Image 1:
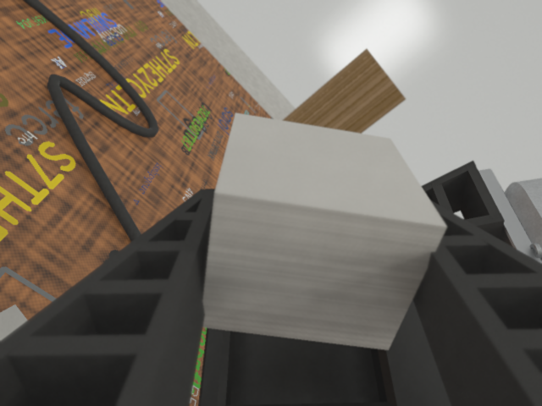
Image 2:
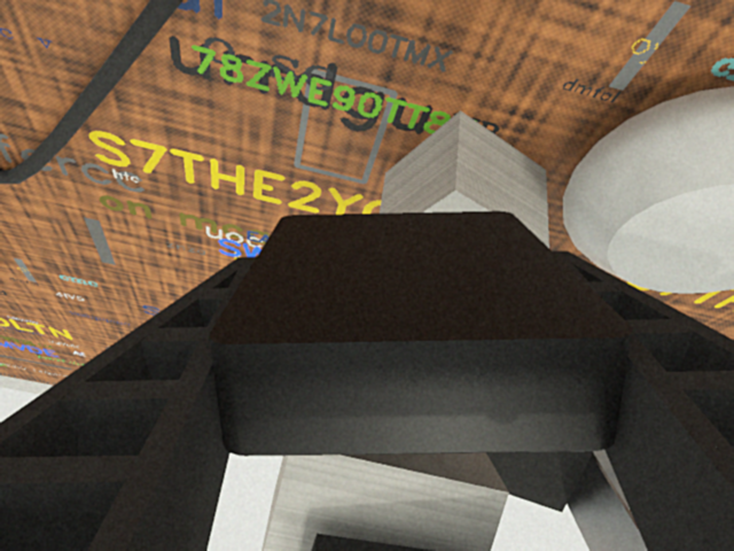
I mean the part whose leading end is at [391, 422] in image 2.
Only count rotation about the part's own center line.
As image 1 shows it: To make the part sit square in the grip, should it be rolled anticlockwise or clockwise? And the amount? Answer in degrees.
0°
